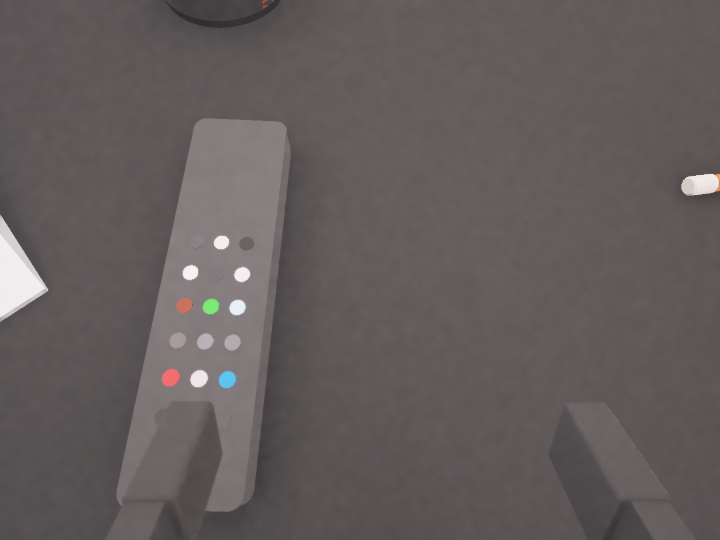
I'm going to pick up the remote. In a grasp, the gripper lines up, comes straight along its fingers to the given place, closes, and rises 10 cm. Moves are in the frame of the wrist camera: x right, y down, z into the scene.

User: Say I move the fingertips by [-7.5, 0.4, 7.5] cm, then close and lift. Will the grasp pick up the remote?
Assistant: Yes
